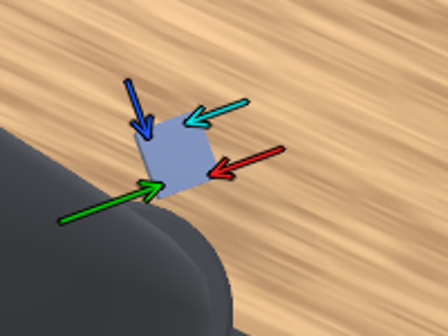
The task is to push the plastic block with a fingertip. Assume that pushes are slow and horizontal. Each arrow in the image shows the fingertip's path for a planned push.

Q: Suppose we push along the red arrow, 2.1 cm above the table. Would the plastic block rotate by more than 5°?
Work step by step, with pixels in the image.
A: The push goes from (281, 149) to (211, 174).
In the image, it goes mostly left.
The center of mass is at (176, 155).
The push's line passes below the center of mass.
Pushing left, below the center of mass, turns it clockwise.
Answer: Yes
